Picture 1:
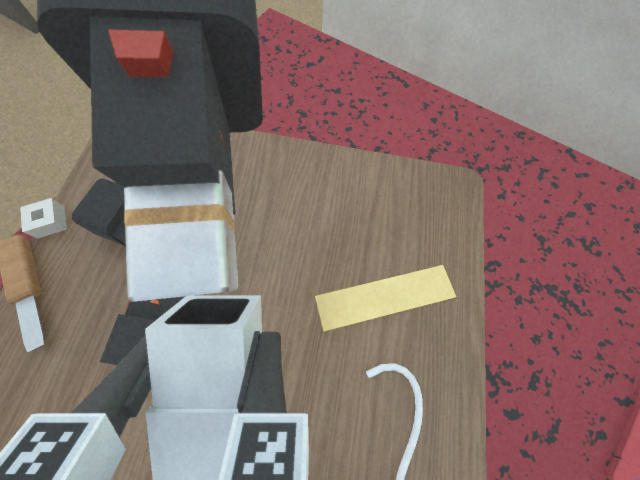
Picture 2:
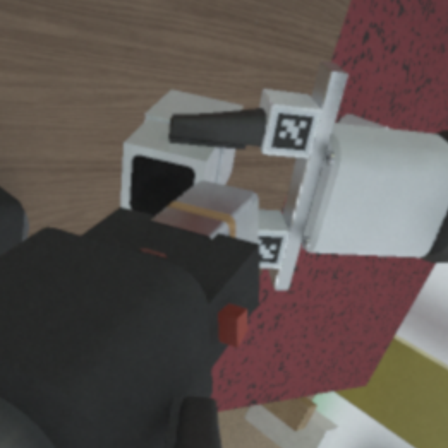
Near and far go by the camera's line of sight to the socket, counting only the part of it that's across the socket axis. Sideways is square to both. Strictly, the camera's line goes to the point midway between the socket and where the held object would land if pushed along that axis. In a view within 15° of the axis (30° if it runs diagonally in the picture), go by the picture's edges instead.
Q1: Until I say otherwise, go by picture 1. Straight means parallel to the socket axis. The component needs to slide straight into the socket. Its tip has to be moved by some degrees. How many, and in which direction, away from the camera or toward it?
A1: 17 degrees, away from the camera.
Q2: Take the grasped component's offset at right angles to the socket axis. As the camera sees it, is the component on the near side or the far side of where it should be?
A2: the near side
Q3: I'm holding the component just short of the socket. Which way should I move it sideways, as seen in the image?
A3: Right.
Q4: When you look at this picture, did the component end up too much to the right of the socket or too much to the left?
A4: left
